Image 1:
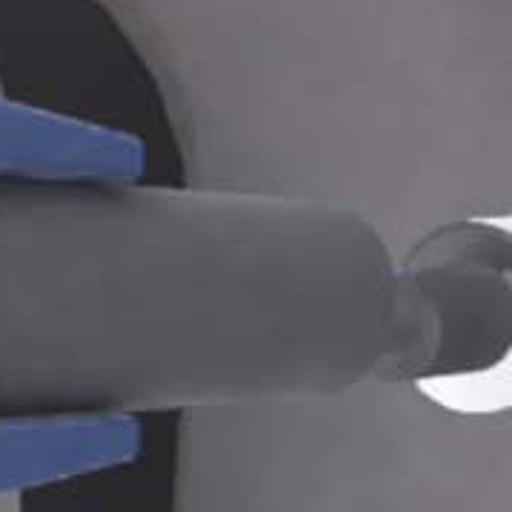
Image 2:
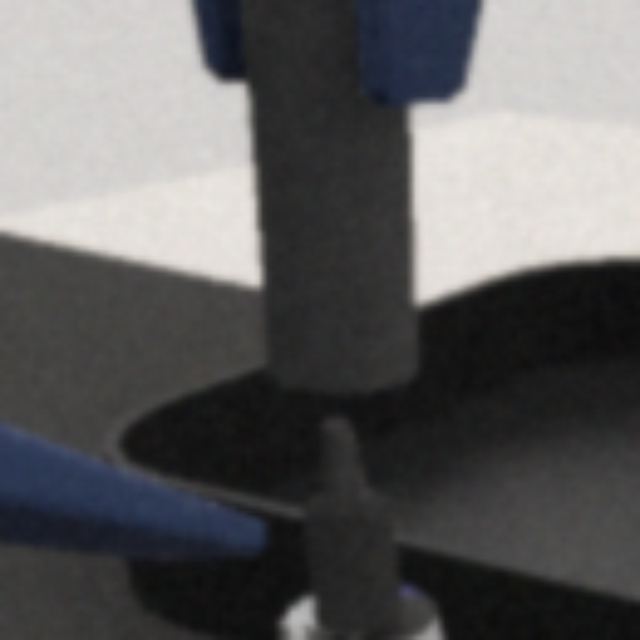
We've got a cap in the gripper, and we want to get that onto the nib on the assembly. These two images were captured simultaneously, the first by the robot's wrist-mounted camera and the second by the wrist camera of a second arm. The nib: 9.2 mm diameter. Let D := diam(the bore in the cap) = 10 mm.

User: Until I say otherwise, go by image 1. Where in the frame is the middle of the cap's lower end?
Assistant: (315, 298)
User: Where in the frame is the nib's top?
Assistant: (337, 338)
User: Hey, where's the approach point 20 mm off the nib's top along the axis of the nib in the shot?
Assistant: (173, 364)
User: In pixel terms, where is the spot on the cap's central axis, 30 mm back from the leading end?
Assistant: (28, 296)
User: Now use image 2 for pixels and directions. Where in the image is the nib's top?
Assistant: (336, 424)
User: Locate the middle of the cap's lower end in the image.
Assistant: (343, 370)
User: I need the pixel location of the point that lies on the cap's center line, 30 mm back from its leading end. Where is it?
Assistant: (326, 26)
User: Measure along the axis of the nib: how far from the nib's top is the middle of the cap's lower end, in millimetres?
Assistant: 6.3 mm
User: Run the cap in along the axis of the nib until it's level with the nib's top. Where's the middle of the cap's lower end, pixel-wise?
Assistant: (351, 435)
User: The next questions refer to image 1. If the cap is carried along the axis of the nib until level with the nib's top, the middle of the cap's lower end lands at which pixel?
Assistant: (361, 292)
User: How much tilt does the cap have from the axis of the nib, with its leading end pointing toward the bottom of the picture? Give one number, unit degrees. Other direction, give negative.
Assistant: +4
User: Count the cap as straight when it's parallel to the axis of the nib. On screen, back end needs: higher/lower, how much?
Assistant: Lower, 4°
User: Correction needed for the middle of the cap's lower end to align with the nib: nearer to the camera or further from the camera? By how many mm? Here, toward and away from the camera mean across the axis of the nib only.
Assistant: further, 2.6 mm
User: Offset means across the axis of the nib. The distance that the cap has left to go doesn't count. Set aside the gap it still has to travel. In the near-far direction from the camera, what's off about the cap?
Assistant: It's too near the camera.
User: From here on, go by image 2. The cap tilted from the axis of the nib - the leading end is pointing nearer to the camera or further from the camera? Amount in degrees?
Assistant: further, 2°
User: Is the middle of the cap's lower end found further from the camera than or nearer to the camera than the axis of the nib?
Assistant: nearer
